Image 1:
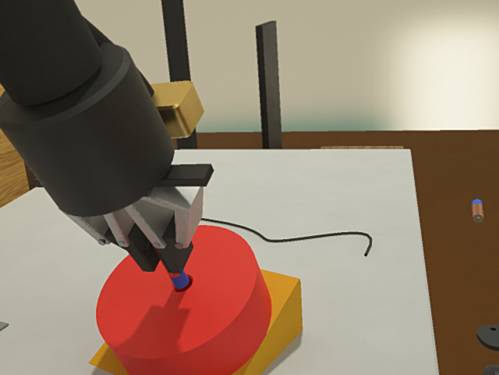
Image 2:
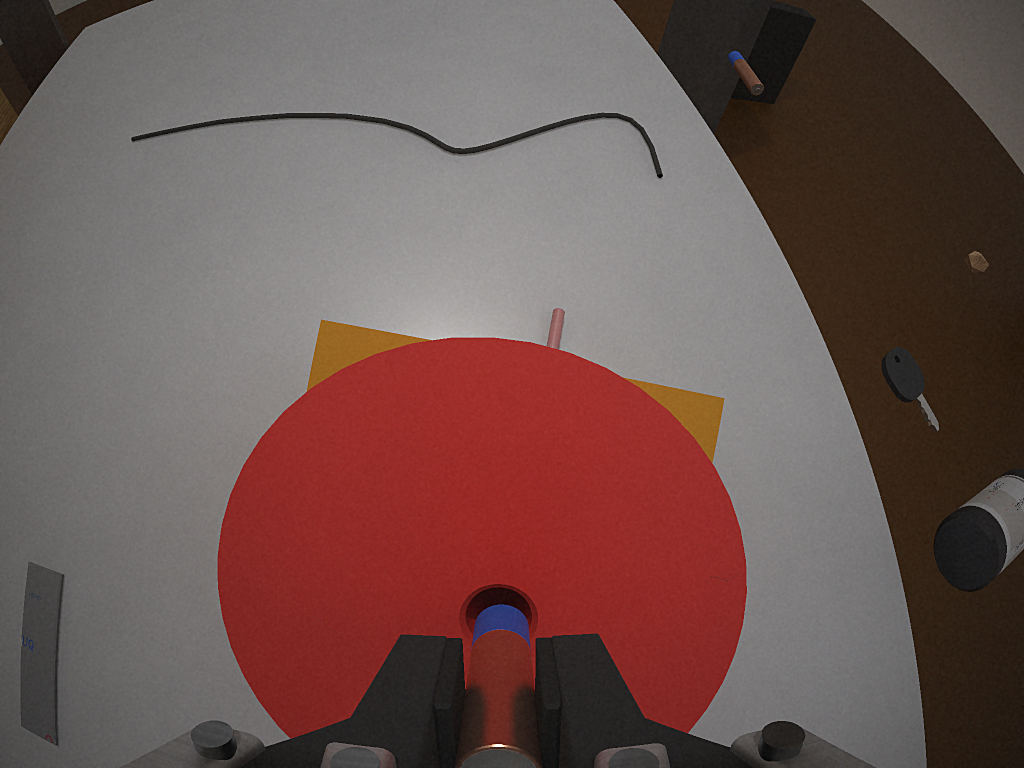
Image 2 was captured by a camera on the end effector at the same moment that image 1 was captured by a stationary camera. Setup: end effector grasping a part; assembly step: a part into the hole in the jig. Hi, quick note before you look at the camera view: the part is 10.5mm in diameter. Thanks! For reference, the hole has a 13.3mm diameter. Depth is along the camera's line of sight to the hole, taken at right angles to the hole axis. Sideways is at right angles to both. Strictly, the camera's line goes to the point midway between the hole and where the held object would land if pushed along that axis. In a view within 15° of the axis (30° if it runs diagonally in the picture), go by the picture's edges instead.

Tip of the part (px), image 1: [181, 282]
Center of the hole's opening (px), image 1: [182, 283]
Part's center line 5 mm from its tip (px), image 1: [179, 277]
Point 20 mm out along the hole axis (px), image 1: [171, 263]
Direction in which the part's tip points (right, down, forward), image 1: [0.27, 0.75, 0.60]
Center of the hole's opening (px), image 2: [498, 619]
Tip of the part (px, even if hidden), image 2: [501, 627]
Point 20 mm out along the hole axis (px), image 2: [496, 669]
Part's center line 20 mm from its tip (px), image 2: [500, 679]
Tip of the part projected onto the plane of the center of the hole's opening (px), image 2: [501, 624]
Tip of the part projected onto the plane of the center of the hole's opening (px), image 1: [182, 284]
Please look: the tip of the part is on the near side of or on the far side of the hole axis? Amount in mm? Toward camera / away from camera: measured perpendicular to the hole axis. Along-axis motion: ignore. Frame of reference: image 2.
1.0 mm to the far side
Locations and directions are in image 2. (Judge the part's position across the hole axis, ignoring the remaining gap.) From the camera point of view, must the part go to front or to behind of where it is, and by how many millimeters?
To front, 1.0 mm
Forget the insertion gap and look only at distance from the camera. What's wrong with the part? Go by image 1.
Too close to the camera.
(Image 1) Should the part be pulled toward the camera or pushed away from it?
pushed
